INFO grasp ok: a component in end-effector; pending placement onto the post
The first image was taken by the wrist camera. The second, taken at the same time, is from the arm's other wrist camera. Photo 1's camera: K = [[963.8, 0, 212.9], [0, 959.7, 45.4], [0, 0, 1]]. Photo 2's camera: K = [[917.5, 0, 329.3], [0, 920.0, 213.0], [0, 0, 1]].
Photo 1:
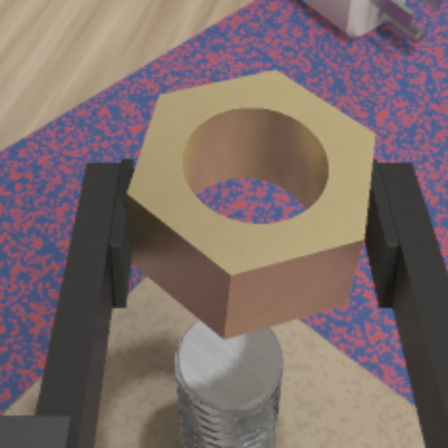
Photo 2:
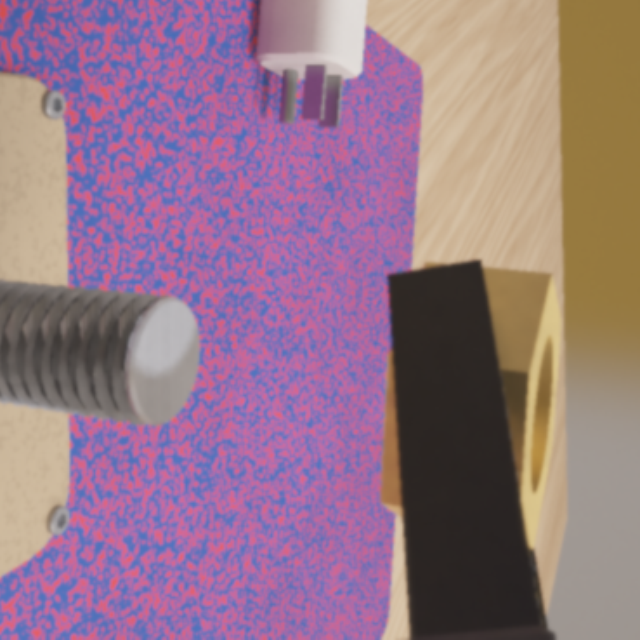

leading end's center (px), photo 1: (247, 231)
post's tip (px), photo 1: (229, 356)
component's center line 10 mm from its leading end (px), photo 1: (251, 192)
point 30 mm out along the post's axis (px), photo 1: (232, 266)
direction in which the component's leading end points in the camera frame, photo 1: [-0.05, 0.71, 0.71]
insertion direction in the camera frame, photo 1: [0.00, 0.70, 0.71]
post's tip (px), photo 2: (169, 361)
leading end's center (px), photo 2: (416, 394)
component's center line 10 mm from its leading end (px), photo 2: (489, 405)
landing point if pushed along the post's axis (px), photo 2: (177, 364)
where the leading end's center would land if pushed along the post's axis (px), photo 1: (241, 351)

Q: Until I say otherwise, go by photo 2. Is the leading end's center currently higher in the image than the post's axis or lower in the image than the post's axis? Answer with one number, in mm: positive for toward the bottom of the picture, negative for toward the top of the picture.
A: 0.3

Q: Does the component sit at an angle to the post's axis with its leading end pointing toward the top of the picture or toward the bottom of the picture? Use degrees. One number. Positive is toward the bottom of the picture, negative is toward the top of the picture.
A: -1

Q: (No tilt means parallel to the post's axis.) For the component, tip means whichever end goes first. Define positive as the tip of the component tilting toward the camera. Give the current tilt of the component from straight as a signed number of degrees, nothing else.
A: 2

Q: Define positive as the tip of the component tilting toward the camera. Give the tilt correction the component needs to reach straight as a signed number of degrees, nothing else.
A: -2

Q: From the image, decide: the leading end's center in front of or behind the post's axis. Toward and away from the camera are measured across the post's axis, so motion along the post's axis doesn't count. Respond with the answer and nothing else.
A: behind
